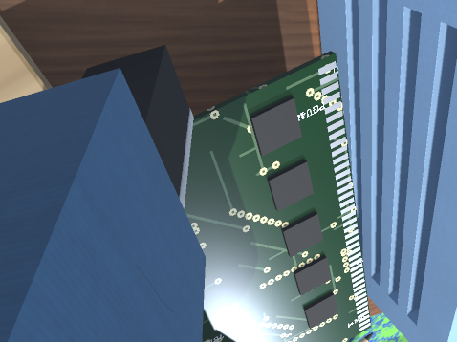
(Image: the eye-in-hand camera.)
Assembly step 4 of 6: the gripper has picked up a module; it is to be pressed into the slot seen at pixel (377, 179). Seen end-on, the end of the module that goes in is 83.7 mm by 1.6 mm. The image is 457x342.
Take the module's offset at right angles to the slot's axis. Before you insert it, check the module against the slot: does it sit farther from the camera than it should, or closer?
Farther
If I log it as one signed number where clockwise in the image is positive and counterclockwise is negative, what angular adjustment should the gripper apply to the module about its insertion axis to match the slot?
7.2°
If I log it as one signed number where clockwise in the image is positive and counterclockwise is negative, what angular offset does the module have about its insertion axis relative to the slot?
-7.2°
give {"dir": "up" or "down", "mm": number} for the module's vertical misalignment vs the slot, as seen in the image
{"dir": "down", "mm": 6.4}
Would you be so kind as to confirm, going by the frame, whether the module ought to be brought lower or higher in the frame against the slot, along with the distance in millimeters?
Higher, 6.4 mm
